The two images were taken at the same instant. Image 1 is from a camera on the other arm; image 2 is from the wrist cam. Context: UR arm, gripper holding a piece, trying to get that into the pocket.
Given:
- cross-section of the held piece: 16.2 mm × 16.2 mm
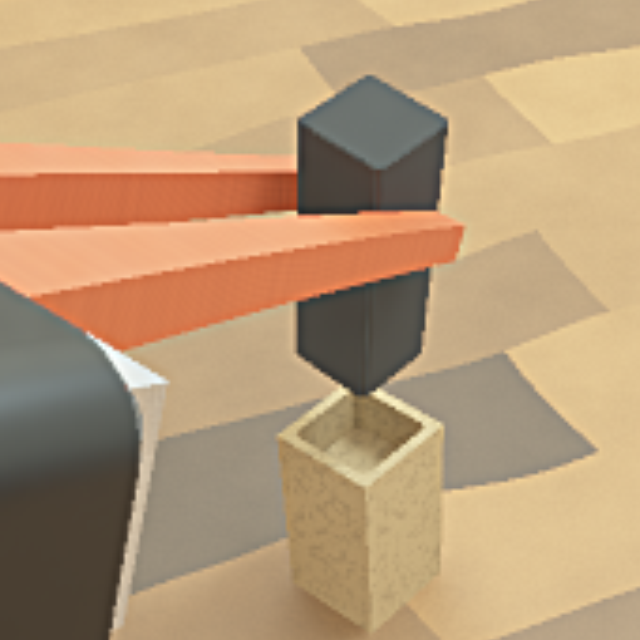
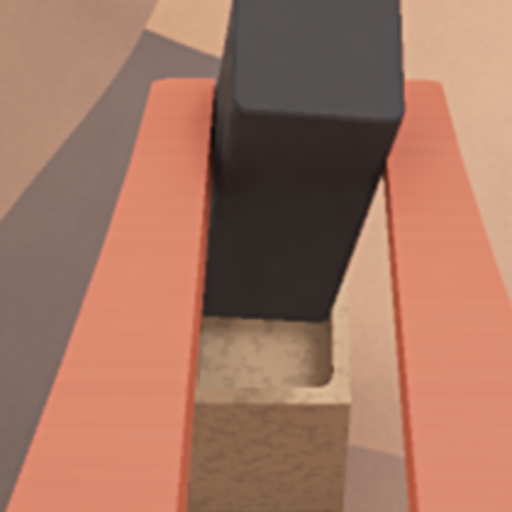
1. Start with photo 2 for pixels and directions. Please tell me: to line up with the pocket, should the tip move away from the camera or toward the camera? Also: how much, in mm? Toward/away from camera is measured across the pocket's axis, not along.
toward, 0.5 mm
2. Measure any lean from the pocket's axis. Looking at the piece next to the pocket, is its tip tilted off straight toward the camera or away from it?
Its tip is tilted off away from the camera.
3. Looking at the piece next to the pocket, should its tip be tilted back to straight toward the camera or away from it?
Its tip should be tilted back toward the camera.
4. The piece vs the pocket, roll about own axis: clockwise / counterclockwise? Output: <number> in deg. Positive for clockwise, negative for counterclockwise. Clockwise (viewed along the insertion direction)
0
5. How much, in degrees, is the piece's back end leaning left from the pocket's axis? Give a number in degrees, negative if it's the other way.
-8
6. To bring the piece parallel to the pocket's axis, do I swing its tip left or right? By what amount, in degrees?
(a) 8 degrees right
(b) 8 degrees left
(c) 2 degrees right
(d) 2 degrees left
a
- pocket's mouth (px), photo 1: x=360, y=430
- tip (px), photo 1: x=359, y=352
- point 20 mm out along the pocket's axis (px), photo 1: x=356, y=341
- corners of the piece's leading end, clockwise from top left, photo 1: x=292, y=353, x=355, y=305, x=425, y=352, x=363, y=402
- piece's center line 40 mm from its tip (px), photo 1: x=371, y=156
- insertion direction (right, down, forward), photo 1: [0.03, 0.65, 0.76]
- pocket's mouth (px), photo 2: x=265, y=324
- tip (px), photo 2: x=262, y=257
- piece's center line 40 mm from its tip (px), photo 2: x=309, y=78
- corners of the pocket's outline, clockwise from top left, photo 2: x=199, y=263, x=331, y=263, x=333, y=388, x=194, y=388
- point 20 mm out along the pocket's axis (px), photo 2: x=262, y=250
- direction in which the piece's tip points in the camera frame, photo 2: [-0.13, 0.55, 0.83]
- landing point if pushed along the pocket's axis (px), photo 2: x=265, y=320
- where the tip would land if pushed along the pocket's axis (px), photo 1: x=362, y=428
